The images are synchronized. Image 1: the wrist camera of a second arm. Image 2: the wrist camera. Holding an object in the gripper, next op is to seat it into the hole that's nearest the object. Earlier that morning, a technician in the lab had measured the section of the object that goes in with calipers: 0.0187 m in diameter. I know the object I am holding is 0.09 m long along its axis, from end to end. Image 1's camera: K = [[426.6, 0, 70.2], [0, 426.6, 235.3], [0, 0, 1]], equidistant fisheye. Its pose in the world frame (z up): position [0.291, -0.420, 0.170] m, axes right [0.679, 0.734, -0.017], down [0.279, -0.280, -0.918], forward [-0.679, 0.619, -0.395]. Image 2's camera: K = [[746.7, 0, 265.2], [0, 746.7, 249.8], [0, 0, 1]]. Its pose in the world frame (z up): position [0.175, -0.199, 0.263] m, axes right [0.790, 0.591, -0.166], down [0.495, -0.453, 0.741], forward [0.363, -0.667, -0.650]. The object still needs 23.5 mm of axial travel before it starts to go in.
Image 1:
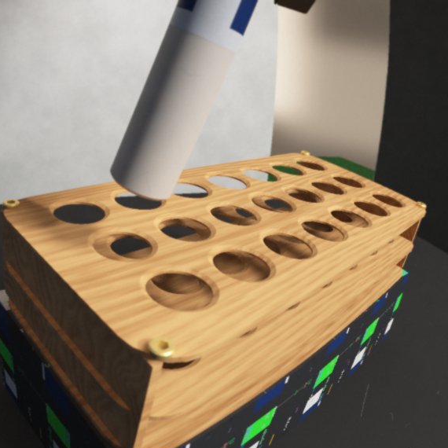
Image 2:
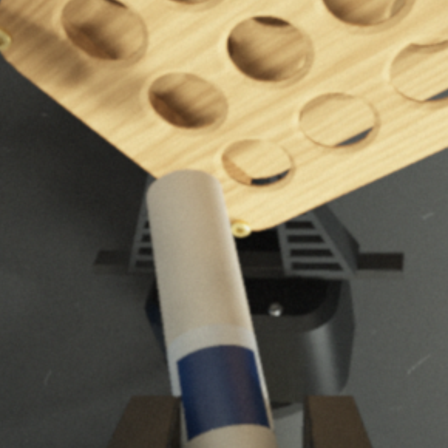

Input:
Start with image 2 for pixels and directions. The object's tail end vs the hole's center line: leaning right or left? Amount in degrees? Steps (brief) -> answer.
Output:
Tip at (184,192)
50 mm back along its center line: (215,370)
If it were straight, that would be at (144,373)
The difference has a component of 68.5 px right
At about 4.83 px/mm, that's 68.5 / 4.83 = 14.2 mm
Its tail end leans asin(14.2 / 50) = 16° that way, so its tip points left
So: Right, 16°
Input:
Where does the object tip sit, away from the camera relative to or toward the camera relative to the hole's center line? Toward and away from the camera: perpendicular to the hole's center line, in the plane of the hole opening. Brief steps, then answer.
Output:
Image 2: tip at (184,192), hole at (184,104)
Image 1: tip at (139,184), hole at (122,243)
Let g be the gap along the axis, d the offset away from image 2's camera, and s the offset to the right in image 2
s ≈ 4.9 mm
In image 2 it looks 20.8 mm out along the axis: 0.69 g + 0.72 d - 0.01 s = 20.8
In image 1 it looks 17.0 mm out along the axis: 0.88 g - 0.46 d - 0.13 s = 17.0
Solving: g = 23.4 mm, d = 6.5 mm
So: Away
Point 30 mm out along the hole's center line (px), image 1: (131,154)
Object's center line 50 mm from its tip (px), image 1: (210,19)
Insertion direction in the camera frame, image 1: [-0.03, 0.88, 0.47]
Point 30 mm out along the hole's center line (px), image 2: (163,191)
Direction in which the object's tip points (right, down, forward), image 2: [-0.19, -0.79, 0.59]
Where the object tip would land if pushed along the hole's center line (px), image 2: (198,126)
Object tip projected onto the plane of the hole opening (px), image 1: (131,255)
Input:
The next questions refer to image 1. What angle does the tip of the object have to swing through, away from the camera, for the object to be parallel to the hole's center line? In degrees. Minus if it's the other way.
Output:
0
